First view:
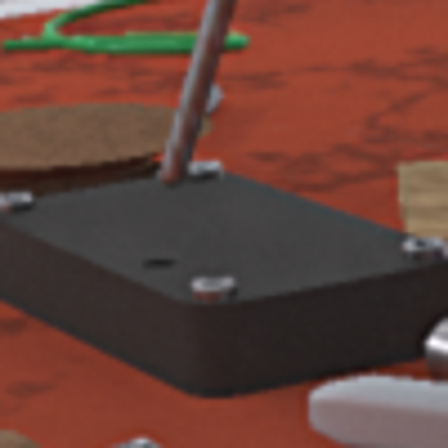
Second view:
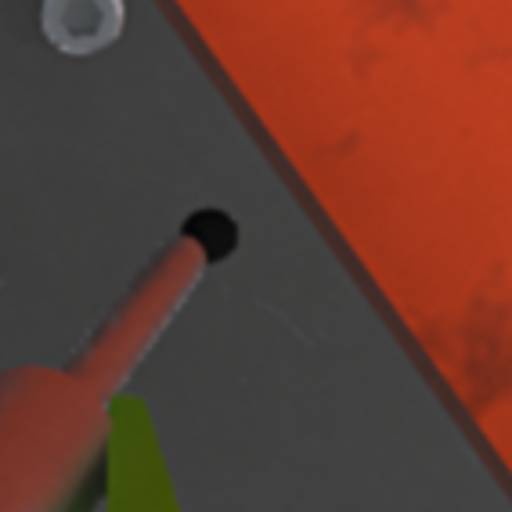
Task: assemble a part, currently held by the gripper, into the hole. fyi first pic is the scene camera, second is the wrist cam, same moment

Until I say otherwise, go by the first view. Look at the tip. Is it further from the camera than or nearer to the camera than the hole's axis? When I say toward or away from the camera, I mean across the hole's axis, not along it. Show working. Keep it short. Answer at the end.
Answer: The first view: tip at [170, 185], hole at [160, 263]
The second view: tip at [186, 253], hole at [208, 236]
Let g be the gap along the axis, d the offset away from the first view's camera, and s the offset to the right in the first view
s ≈ 2.3 mm
In the first view it looks 11.8 mm out along the axis: 0.97 g + 0.24 d = 11.8
In the second view it looks 1.0 mm out along the axis: 0.4 g + 0.92 d - 0.04 s = 1.0
Solving: g = 13.3 mm, d = -4.6 mm
So: Nearer
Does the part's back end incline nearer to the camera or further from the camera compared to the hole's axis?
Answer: Nearer
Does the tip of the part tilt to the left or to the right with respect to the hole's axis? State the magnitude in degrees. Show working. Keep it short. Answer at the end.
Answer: Tip at [170, 185]
20 mm back along its center line: [204, 65]
If it were straight, that would be at [161, 58]
The difference has a component of 42.4 px to the right
At about 6.56 px/mm, that's 42.4 / 6.56 = 6.5 mm
Its back end leans asin(6.5 / 20) = 19° that way, so its tip points to the left
So: 19° left
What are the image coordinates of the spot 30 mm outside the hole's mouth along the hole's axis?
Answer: [147, 75]
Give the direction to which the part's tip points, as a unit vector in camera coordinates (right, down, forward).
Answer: [-0.24, 0.92, 0.29]
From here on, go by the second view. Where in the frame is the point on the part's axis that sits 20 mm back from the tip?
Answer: [113, 347]
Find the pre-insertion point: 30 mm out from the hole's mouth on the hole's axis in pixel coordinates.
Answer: [241, 395]
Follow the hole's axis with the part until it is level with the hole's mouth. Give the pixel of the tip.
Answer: [175, 191]
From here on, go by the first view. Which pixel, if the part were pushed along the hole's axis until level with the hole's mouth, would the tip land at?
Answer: [175, 269]
